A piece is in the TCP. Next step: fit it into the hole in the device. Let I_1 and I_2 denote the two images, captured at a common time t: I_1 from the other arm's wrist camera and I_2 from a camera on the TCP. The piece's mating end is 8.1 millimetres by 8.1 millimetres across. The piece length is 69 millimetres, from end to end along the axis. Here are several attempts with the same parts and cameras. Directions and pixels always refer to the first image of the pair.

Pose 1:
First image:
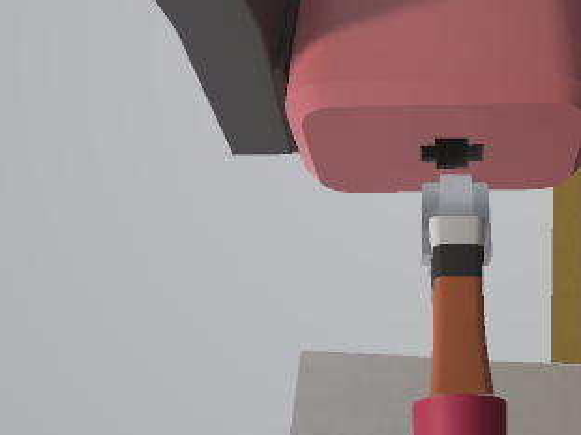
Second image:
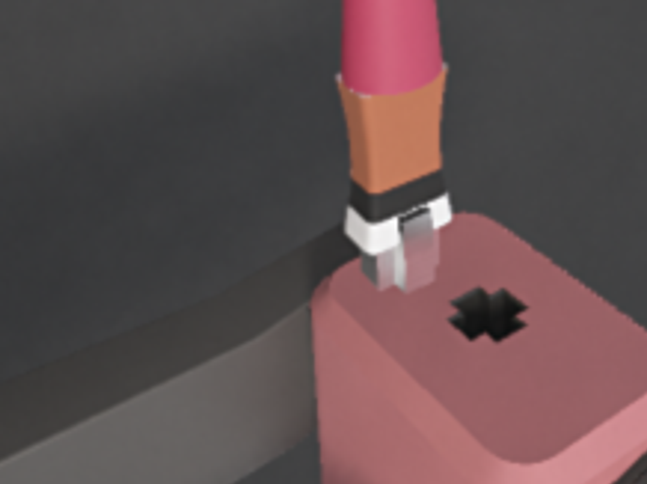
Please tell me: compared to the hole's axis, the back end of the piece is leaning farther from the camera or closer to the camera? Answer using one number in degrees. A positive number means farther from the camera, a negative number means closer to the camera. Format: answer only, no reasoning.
0

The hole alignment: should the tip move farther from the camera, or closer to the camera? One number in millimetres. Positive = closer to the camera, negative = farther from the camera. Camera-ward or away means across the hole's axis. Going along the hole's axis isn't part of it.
-12.3

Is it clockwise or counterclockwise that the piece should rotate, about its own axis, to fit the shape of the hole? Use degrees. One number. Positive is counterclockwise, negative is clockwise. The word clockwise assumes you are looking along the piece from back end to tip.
3

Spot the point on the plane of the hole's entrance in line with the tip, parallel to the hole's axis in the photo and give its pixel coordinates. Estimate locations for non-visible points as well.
[452, 108]

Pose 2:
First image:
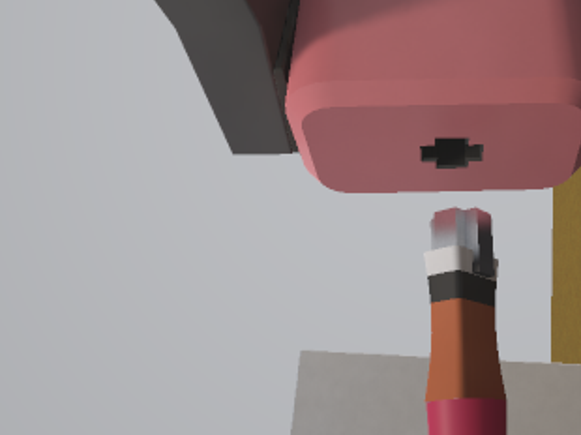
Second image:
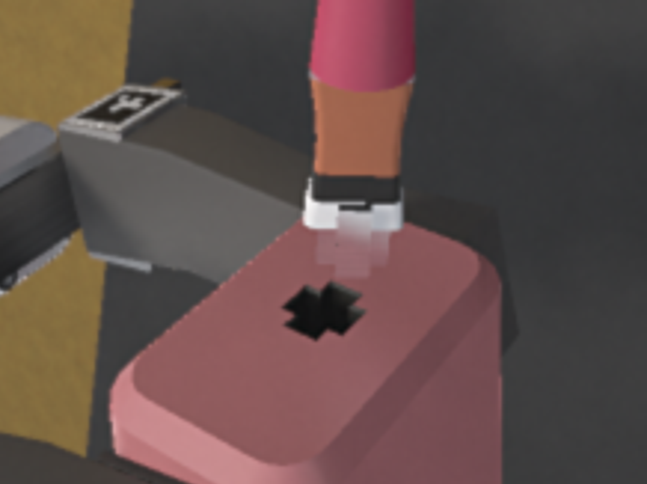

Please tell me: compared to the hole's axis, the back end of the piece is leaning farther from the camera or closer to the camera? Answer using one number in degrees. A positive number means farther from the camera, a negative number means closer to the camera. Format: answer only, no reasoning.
6

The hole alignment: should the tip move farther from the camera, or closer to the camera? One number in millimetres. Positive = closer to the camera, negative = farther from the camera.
3.7

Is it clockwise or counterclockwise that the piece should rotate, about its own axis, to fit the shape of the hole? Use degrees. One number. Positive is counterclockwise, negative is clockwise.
-35

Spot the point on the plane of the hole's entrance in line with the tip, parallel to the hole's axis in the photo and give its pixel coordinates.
[459, 165]

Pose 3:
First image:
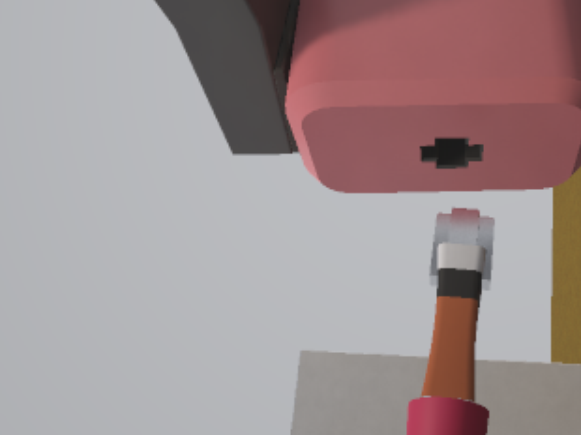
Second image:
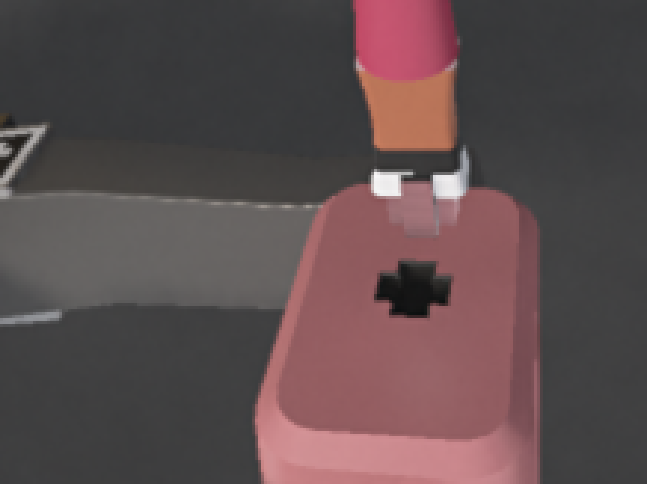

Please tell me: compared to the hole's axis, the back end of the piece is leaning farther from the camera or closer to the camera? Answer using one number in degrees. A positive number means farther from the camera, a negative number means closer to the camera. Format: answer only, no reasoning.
-2

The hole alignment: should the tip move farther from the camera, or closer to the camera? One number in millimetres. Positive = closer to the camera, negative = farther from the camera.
1.6

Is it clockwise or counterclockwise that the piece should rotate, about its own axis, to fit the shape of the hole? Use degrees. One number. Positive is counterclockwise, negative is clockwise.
-1

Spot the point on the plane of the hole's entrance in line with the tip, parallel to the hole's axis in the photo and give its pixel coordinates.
[463, 158]
